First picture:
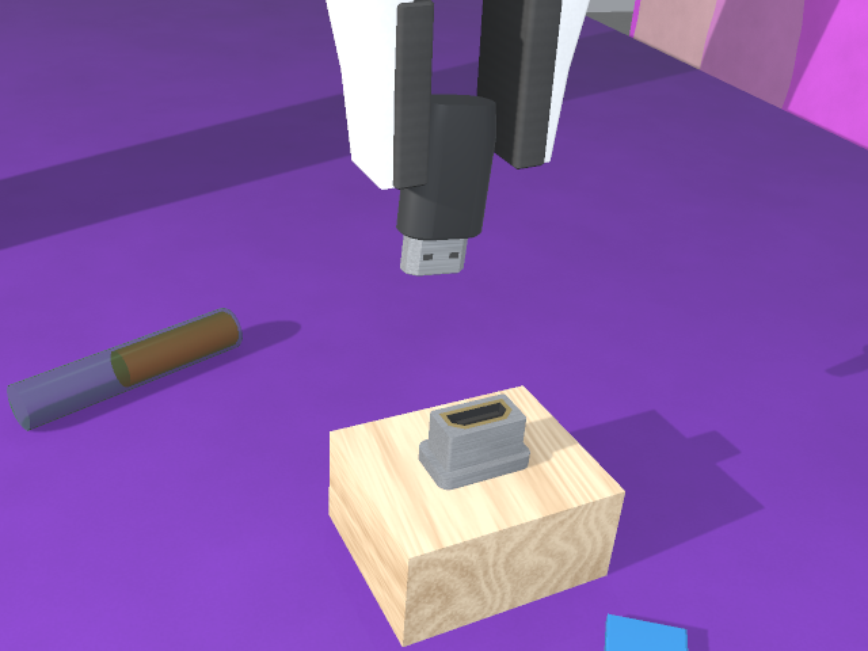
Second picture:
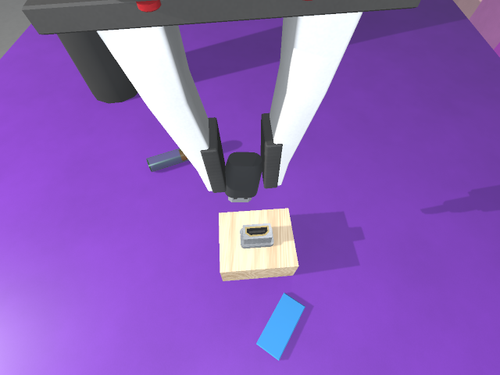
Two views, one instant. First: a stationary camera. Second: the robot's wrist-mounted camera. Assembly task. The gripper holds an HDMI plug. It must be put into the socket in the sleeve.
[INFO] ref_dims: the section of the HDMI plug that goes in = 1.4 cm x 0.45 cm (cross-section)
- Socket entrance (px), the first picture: (478,414)
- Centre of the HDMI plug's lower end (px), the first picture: (433,270)
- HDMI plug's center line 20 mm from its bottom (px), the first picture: (445,180)
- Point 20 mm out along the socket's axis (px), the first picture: (486,342)
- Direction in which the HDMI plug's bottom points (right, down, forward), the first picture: [-0.12, 0.90, 0.42]
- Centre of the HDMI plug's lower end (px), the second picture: (239,199)
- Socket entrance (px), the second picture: (257,231)
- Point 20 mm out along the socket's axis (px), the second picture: (258,219)
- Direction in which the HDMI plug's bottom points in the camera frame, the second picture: [-0.10, 0.58, 0.81]
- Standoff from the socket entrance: 37 mm
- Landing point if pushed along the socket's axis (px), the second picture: (240,224)
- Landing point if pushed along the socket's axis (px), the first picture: (423,410)
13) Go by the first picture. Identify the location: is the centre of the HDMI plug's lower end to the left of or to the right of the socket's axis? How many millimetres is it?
13 mm left
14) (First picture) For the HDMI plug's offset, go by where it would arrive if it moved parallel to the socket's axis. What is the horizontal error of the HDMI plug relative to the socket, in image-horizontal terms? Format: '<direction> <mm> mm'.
left 13 mm
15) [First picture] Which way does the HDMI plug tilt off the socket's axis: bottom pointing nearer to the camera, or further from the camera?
Nearer
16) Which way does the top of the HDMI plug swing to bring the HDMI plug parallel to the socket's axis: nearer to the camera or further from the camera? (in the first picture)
Nearer
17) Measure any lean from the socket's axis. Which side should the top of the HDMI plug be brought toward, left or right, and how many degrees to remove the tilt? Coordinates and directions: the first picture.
Left, 3.0°
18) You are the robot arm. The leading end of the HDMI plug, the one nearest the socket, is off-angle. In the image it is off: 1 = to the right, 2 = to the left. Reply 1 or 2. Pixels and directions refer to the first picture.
2
